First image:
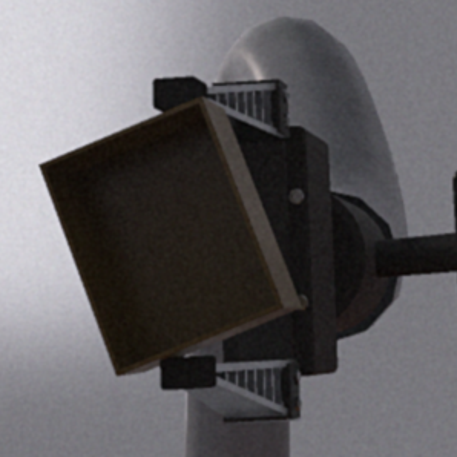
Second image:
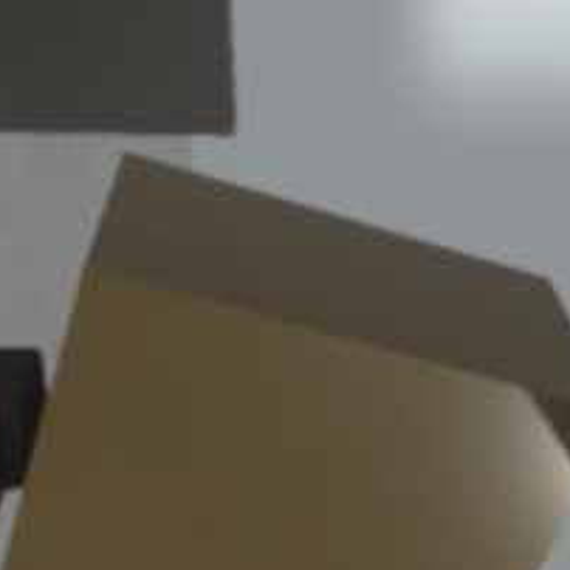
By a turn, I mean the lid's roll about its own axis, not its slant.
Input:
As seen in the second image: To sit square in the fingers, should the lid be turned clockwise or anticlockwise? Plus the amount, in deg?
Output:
19° anticlockwise
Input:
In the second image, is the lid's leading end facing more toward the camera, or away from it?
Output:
away
